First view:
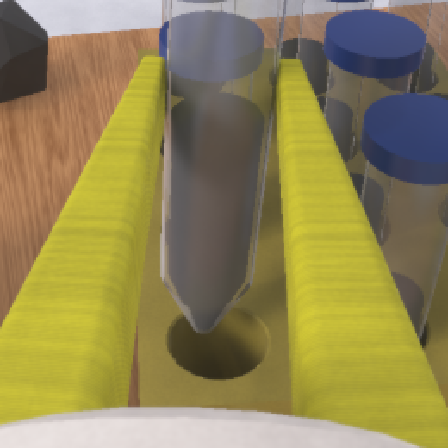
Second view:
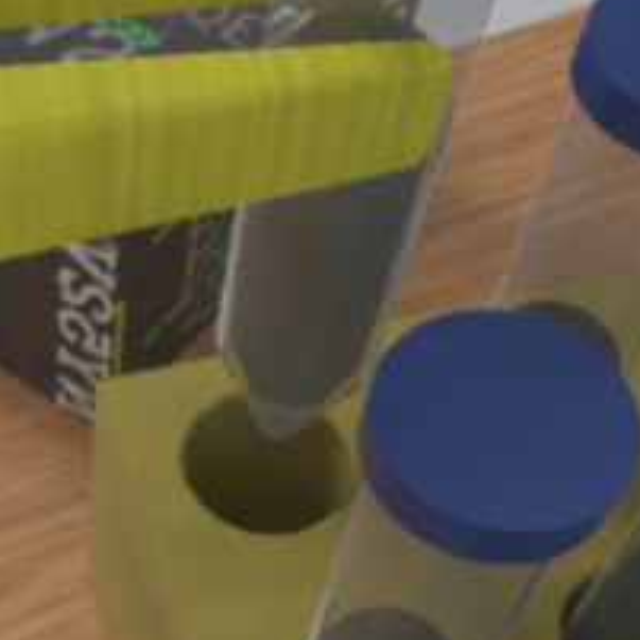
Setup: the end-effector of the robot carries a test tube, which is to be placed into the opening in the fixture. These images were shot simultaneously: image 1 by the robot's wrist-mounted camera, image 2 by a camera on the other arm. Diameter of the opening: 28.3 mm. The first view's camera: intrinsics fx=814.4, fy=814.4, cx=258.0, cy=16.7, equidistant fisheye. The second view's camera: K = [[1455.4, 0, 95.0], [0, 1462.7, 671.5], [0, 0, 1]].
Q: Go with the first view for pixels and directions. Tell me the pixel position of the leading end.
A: (203, 325)
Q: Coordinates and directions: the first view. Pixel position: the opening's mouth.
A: (218, 339)
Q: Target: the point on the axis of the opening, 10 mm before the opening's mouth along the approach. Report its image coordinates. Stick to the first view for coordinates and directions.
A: (219, 316)
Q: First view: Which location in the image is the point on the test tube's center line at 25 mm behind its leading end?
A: (207, 264)
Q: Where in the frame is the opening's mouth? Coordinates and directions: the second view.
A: (268, 461)
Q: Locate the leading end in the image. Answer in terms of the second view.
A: (277, 424)
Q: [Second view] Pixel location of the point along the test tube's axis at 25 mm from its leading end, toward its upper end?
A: (300, 327)
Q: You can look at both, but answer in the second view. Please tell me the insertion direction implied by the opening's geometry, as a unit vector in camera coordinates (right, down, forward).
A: [-0.03, 0.46, 0.89]
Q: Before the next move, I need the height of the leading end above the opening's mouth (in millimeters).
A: 3.8
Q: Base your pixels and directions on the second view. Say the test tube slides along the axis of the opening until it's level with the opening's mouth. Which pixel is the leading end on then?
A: (274, 437)
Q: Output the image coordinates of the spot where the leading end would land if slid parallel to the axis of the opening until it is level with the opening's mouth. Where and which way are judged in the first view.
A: (203, 333)
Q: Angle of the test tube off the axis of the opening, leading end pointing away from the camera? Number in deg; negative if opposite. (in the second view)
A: 2
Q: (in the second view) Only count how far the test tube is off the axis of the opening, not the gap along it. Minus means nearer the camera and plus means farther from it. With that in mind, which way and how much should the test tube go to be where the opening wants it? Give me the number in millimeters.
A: -4.9 mm
